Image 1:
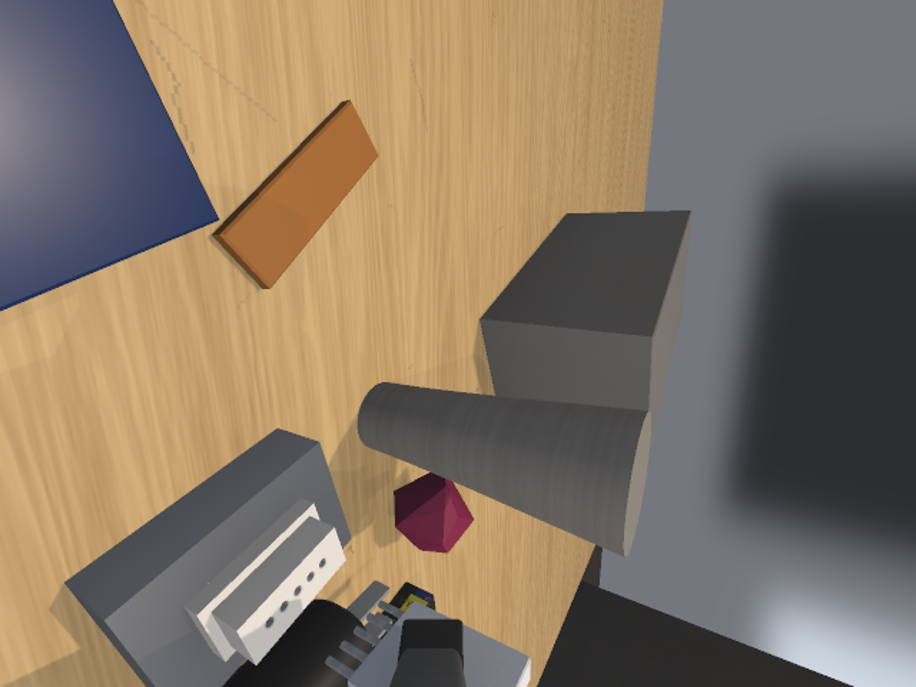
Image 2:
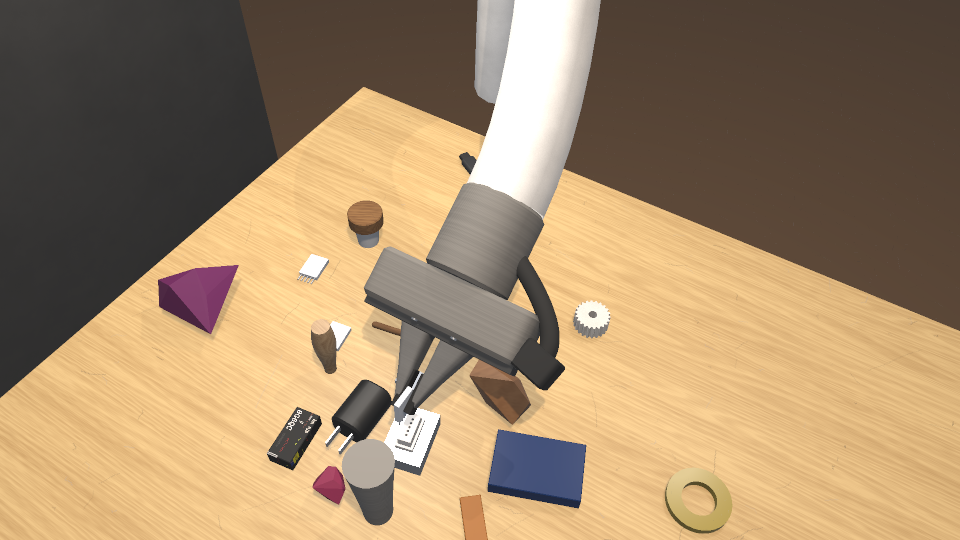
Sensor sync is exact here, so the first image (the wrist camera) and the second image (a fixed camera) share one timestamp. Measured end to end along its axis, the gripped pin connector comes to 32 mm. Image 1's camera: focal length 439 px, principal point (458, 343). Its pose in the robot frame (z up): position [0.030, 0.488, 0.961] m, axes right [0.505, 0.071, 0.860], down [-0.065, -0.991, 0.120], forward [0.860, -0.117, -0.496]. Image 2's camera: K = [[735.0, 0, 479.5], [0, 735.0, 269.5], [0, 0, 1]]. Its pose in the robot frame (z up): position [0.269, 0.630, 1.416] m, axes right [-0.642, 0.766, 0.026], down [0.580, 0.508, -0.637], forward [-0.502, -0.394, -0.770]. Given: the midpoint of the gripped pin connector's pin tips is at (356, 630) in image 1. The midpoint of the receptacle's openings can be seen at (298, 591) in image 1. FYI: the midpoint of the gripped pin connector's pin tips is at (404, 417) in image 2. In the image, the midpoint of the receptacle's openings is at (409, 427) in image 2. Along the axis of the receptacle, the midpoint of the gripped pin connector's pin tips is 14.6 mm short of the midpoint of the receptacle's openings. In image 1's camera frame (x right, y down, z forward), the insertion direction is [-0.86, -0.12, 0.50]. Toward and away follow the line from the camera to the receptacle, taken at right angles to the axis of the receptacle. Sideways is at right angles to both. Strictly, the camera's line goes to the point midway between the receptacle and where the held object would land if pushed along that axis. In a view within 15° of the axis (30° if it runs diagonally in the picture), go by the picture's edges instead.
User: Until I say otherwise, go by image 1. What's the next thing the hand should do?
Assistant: Roll the gripped pin connector 13 deg anticlockwise, as seen from its back end. Move the gripped pin connector 1 mm toward the top of the picture and 3 mm toward the viewer. Then guide it straight in.
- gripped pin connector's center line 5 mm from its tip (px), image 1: (376, 641)
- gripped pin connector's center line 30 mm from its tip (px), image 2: (403, 397)
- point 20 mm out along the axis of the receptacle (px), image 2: (408, 414)
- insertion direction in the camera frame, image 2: [-0.03, 0.64, 0.77]
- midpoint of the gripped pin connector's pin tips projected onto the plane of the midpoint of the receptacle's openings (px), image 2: (405, 426)
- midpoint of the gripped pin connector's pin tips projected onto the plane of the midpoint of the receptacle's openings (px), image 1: (303, 598)
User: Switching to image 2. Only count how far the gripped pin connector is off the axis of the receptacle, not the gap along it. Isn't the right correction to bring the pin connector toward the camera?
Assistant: Yes
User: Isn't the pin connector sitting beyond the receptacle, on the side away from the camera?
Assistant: Yes
